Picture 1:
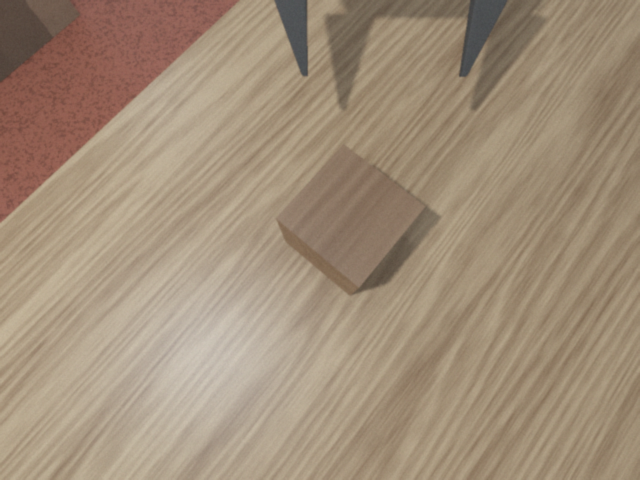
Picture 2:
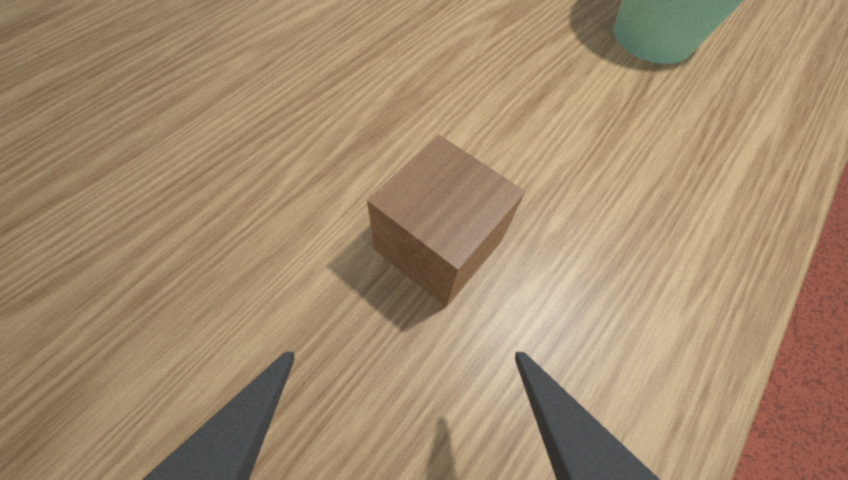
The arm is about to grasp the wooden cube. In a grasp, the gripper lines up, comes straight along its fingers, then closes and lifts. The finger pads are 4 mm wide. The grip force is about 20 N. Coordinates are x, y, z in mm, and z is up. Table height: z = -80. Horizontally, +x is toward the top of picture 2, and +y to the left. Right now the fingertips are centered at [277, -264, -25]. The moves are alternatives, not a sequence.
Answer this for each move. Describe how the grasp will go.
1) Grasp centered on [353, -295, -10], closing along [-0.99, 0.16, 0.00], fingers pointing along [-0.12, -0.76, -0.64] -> The fingers miss it, and close on air.
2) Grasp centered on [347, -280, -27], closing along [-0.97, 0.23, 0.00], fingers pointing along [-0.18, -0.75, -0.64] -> The fingers miss it, and close on air.
